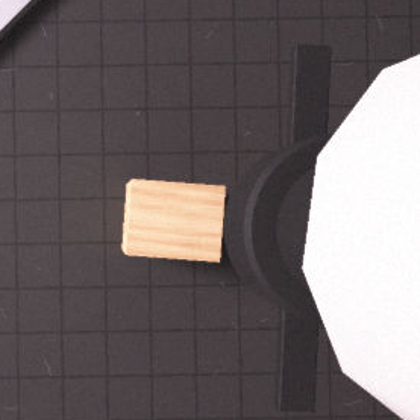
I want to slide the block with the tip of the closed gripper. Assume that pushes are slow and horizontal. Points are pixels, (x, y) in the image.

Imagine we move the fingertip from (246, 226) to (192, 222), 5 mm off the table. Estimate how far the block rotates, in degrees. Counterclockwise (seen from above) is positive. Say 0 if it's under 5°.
0
